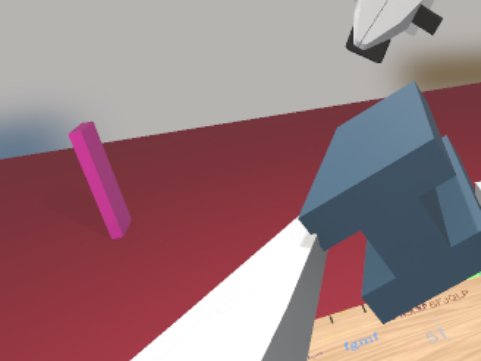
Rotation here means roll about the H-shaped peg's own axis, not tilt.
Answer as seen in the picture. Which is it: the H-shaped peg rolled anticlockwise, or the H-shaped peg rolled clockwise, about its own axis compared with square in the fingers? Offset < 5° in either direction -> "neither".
Anticlockwise
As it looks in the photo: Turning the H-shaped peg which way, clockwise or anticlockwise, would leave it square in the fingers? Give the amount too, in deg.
Clockwise, 26°
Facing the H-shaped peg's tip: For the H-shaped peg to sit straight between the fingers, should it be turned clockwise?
No
